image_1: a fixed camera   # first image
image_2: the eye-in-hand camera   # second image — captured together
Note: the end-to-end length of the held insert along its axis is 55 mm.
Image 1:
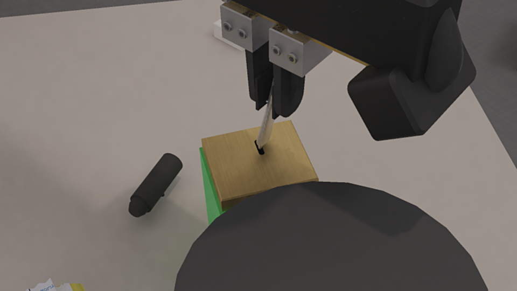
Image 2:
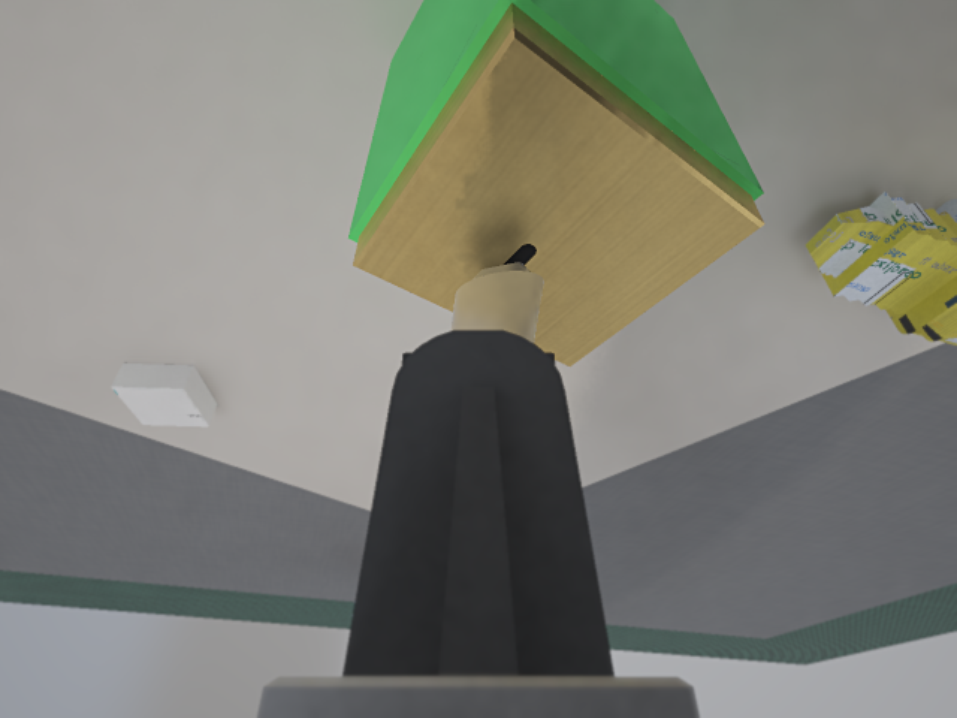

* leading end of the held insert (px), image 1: (261, 144)
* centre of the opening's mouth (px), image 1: (259, 147)
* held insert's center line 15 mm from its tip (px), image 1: (267, 123)
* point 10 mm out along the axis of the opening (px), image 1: (258, 132)
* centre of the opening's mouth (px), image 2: (511, 267)
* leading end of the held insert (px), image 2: (501, 269)
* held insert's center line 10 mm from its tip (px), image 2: (496, 305)
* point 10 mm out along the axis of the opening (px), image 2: (513, 313)
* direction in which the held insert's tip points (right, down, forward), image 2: [0.11, -0.66, 0.74]
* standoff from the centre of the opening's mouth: 0.8 mm
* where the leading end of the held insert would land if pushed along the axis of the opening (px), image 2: (501, 265)
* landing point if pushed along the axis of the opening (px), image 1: (261, 145)
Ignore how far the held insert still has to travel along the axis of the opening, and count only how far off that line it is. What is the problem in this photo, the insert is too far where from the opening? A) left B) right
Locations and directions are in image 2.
A
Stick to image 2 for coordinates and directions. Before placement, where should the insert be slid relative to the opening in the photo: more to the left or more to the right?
It should be slid more to the right.
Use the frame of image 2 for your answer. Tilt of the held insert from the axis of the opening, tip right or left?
right
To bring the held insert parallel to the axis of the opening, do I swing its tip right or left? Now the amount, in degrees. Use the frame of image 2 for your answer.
5° left
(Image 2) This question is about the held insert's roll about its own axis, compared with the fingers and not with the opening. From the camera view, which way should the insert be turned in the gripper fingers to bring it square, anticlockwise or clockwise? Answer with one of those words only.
clockwise
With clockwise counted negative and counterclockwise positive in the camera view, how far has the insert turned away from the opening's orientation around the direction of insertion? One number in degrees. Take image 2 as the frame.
-38°
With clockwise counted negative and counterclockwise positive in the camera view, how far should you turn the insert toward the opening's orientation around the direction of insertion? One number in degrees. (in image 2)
+38°
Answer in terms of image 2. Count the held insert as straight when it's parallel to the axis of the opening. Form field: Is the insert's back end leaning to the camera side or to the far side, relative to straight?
The back end leans 11° to the camera side.
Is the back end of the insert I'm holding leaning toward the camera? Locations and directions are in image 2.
Yes.
